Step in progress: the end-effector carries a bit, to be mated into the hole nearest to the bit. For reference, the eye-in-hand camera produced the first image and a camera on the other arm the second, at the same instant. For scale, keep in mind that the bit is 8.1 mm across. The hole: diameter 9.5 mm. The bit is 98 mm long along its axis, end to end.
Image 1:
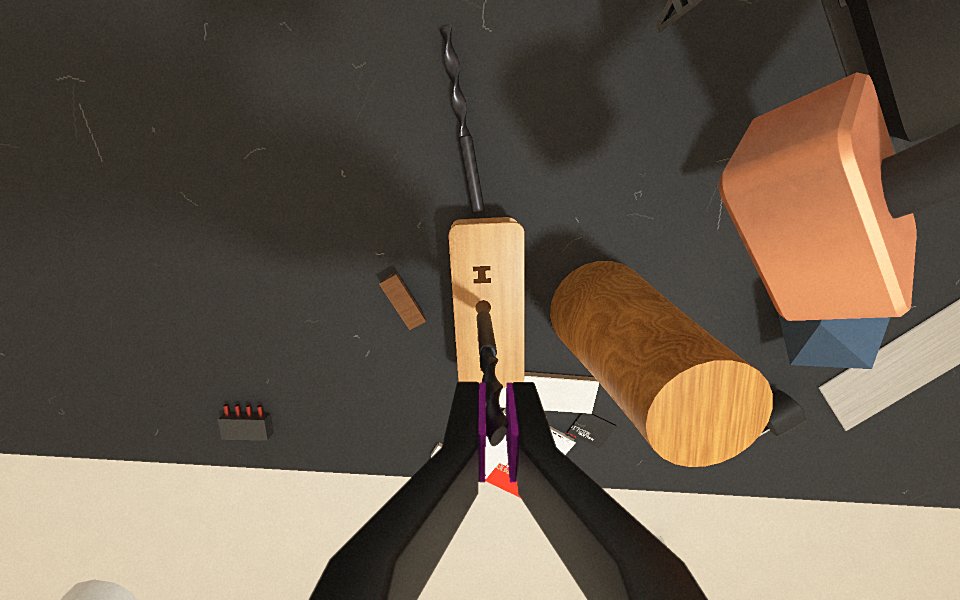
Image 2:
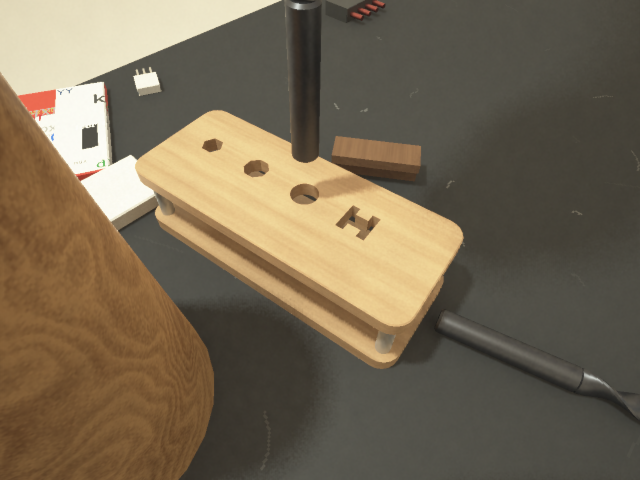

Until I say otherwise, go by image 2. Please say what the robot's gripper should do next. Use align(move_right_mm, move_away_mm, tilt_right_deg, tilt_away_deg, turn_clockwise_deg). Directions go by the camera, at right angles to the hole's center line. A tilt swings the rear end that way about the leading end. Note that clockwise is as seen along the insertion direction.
align(-0.4, -0.2, 0, 0, 0)
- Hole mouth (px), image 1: (483, 307)
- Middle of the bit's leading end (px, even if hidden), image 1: (483, 317)
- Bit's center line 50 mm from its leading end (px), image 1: (488, 360)
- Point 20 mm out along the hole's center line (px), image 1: (484, 320)
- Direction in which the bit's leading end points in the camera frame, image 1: [-0.04, -0.32, 0.95]
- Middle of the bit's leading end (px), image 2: (305, 155)
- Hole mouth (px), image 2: (304, 193)
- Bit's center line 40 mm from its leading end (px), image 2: (303, 16)
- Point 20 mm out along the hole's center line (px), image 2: (303, 145)
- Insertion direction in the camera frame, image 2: [-0.02, 0.62, 0.79]
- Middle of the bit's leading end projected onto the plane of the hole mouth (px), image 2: (305, 193)
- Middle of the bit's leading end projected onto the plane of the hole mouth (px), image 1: (482, 307)
